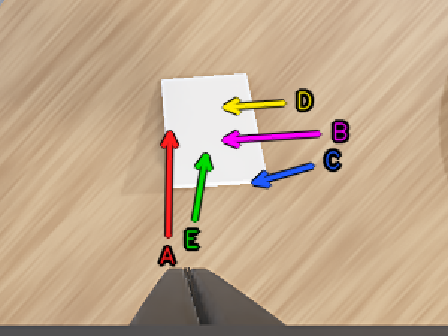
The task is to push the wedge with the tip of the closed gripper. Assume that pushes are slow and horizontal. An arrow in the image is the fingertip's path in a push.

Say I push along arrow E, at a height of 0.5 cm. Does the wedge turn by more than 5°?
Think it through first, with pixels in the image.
The push goes from (194, 219) to (205, 156).
In the image, it goes mostly up.
The center of mass is at (210, 140).
The push's line passes through the center of mass.
Pushing up, through the center of mass, slides it with almost no turn.
Answer: No
